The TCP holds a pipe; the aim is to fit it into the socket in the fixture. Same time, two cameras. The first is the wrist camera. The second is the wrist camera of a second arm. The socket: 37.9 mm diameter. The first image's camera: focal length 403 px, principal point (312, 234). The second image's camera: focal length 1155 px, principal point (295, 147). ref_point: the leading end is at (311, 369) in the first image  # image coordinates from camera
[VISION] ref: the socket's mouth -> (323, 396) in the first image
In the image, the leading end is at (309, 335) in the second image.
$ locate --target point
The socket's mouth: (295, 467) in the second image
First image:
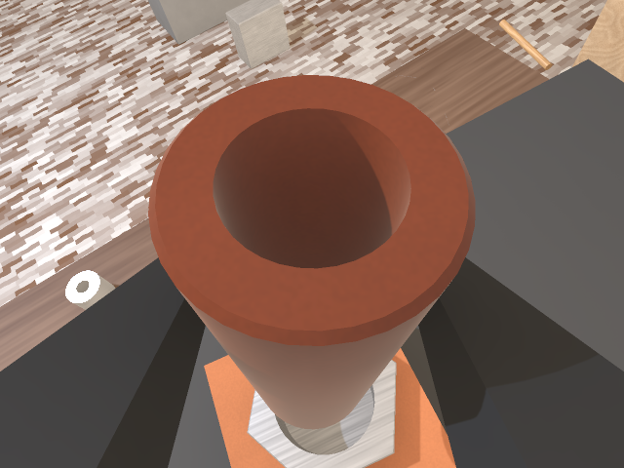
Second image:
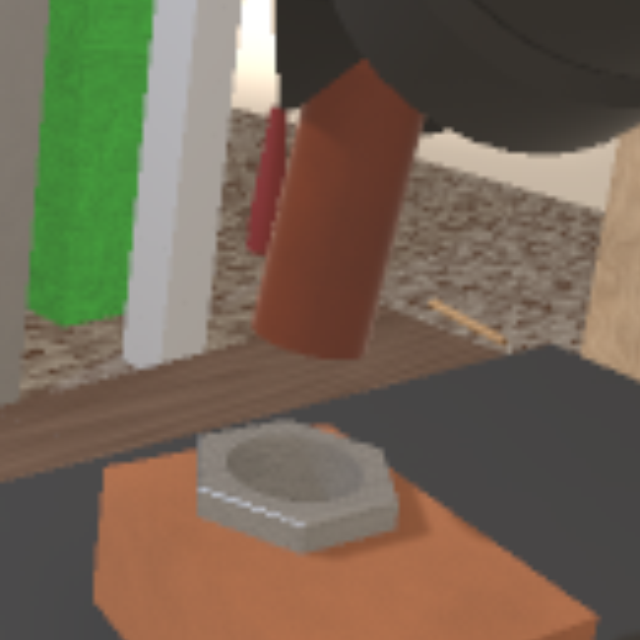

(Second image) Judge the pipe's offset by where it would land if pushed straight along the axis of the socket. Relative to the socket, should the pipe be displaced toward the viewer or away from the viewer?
Toward the viewer
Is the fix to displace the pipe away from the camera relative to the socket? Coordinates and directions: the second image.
No
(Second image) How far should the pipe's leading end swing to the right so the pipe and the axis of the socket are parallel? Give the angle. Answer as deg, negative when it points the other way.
6
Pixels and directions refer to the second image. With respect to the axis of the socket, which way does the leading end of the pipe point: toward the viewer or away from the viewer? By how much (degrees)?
Toward, 2°
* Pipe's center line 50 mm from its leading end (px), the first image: (311, 315)
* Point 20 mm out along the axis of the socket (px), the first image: (317, 388)
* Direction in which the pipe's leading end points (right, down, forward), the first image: [0.00, 0.49, 0.87]
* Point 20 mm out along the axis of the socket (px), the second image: (304, 399)
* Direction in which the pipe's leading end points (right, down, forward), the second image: [-0.22, 0.96, 0.17]
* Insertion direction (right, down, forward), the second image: [-0.12, 0.97, 0.19]
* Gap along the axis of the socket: 37.0 mm
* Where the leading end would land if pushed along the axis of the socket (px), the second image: (293, 462)
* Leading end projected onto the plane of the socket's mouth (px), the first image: (322, 388)
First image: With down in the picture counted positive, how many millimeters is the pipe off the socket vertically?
-2.9 mm
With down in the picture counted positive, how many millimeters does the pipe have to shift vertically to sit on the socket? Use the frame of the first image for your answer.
2.9 mm
